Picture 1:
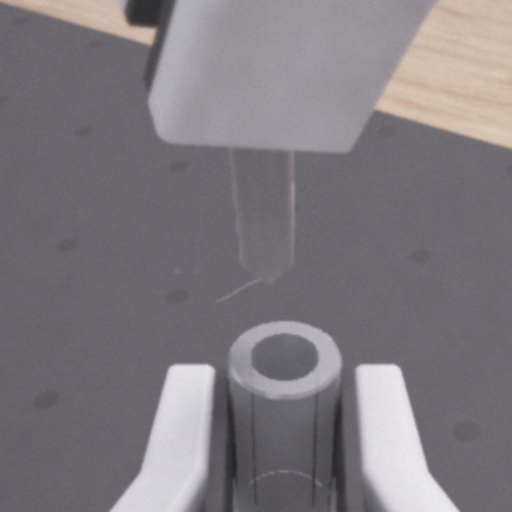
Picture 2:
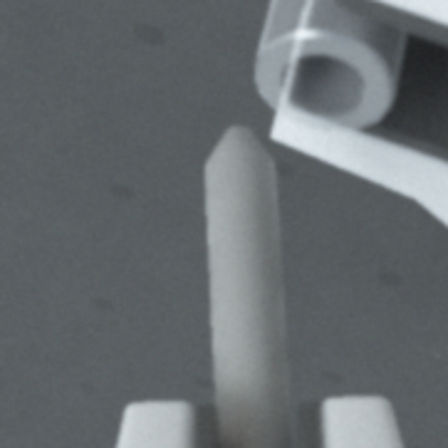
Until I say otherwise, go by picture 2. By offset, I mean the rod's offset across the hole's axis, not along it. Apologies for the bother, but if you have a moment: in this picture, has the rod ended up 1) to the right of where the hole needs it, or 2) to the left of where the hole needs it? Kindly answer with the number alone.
2

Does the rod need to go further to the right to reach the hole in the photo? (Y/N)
Y

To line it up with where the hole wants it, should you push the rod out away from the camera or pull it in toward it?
Pull in

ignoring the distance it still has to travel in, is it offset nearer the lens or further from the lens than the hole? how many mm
further from the lens, 1 mm

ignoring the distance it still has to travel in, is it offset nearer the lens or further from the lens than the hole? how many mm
further from the lens, 1 mm

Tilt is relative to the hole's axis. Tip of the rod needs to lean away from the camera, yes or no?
Yes

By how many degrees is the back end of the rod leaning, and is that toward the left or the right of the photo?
14°, toward the right.
